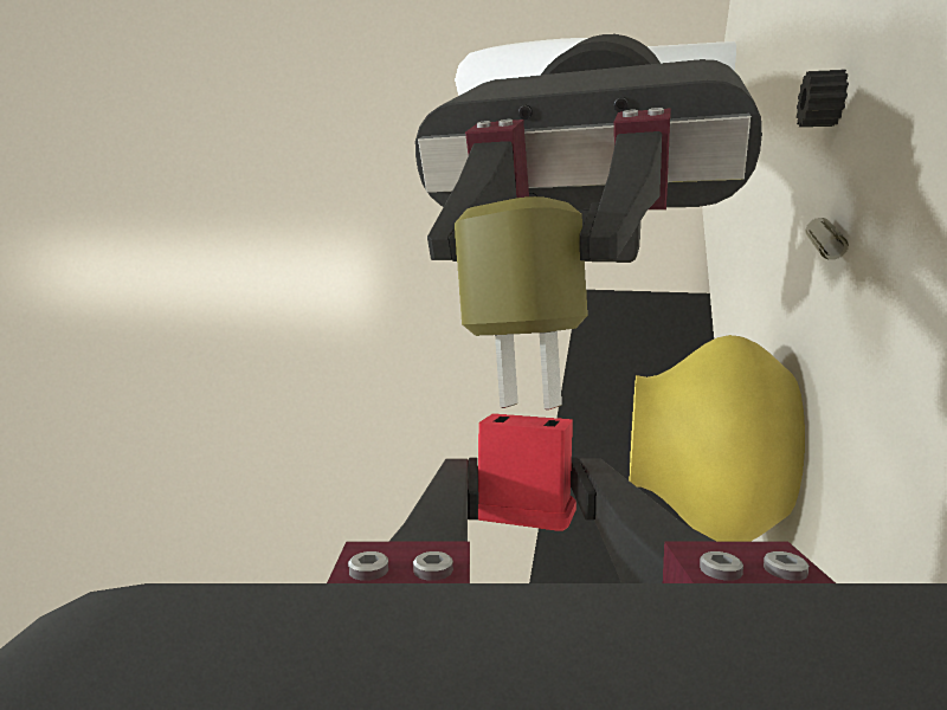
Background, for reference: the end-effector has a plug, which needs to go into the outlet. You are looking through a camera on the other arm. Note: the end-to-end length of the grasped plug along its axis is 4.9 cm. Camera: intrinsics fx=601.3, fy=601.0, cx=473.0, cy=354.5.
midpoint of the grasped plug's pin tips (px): [530, 407]
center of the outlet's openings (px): [526, 421]
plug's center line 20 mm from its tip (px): [525, 327]
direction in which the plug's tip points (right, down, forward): [0.07, 1.00, 0.07]
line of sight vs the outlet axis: 78.2°
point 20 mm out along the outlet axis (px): [528, 340]
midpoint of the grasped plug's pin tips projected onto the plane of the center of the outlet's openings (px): [530, 420]
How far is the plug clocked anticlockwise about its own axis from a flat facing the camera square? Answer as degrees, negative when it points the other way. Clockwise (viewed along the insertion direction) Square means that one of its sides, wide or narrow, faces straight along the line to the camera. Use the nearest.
-31.2
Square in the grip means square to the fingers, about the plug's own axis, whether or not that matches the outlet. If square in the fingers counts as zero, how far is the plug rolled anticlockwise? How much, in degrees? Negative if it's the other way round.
-18.3
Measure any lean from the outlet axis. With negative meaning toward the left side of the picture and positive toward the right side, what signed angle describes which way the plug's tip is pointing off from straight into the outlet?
+5.1°
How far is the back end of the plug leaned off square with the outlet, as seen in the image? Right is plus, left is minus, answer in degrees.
-5.1°
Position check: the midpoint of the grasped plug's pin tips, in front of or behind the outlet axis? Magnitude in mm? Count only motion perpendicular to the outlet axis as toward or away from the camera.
1.8 mm behind
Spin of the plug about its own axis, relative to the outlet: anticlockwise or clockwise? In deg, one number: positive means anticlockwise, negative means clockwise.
-18.3
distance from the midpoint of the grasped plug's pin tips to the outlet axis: 2.0 mm
